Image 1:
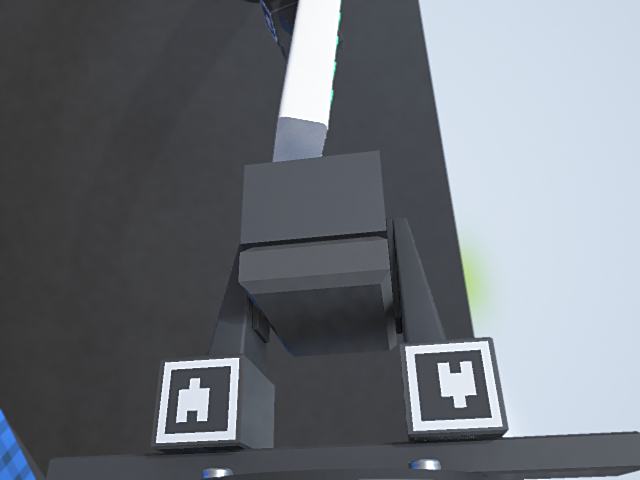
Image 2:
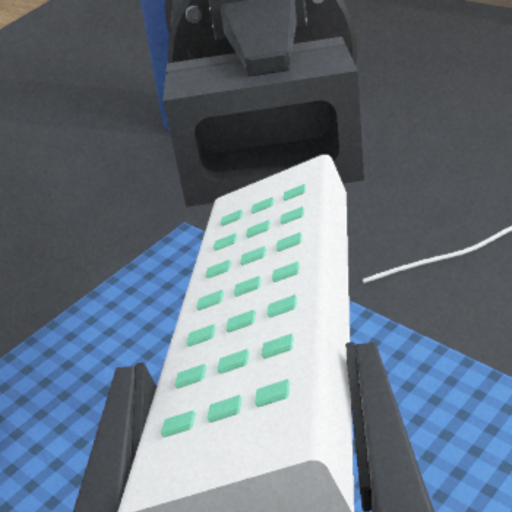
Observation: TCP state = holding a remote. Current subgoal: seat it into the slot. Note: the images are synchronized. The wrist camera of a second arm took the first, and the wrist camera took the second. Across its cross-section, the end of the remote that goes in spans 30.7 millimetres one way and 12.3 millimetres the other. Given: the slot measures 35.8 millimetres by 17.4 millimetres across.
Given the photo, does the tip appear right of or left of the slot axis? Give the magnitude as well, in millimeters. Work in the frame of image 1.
7.6 mm left
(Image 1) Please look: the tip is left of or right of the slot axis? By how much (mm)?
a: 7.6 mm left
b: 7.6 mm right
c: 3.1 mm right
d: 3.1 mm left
a
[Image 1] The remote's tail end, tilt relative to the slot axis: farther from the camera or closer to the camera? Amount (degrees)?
6.6° farther
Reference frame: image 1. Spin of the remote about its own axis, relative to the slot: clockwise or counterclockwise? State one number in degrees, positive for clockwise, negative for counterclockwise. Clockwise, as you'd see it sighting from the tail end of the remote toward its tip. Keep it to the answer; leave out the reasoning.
-17.4
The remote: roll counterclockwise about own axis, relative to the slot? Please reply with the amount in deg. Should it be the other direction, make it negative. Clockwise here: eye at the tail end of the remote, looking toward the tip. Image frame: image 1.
+17.4
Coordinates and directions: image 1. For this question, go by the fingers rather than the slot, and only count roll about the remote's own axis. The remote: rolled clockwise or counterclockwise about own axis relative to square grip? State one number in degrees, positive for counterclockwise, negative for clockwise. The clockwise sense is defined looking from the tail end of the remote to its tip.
+17.4
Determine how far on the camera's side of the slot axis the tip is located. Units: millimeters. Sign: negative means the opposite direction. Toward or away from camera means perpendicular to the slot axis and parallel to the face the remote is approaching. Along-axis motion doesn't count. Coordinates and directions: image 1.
-0.5
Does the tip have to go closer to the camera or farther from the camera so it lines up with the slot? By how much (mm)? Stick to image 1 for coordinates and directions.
0.5 mm closer
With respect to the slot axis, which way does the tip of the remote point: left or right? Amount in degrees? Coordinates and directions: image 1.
5.7° left
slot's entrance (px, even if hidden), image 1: [326, 214]
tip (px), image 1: [296, 162]
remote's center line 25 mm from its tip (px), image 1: [304, 98]
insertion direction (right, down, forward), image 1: [0.02, 0.88, -0.47]
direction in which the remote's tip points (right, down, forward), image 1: [-0.08, 0.82, -0.57]
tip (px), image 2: [279, 199]
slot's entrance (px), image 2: [267, 142]
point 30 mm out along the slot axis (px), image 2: [276, 197]
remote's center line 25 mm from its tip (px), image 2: [272, 246]
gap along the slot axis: 16.6 mm
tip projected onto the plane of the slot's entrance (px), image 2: [274, 169]
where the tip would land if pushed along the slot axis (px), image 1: [296, 216]
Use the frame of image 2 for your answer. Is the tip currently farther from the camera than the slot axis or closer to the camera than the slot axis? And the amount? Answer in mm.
7.6 mm farther
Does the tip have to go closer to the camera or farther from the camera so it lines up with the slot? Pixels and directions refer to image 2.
closer
